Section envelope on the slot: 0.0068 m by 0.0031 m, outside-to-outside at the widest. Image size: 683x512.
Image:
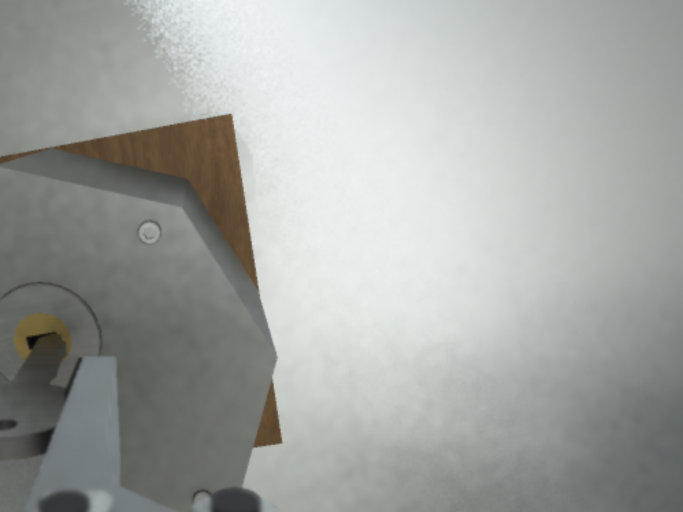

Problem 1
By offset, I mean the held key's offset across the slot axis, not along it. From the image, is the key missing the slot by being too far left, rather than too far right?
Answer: No

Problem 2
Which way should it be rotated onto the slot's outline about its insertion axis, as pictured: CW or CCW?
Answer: CCW

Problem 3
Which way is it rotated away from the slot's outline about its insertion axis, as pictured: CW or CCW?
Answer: CW

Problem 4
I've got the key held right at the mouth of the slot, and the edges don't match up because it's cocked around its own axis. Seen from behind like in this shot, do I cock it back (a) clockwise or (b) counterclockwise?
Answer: b

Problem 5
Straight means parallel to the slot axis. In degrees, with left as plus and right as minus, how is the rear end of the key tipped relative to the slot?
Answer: -2°

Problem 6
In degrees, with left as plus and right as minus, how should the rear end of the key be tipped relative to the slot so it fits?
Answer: +2°

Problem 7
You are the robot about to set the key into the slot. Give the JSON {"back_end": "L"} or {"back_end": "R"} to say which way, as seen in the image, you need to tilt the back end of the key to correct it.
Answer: {"back_end": "L"}
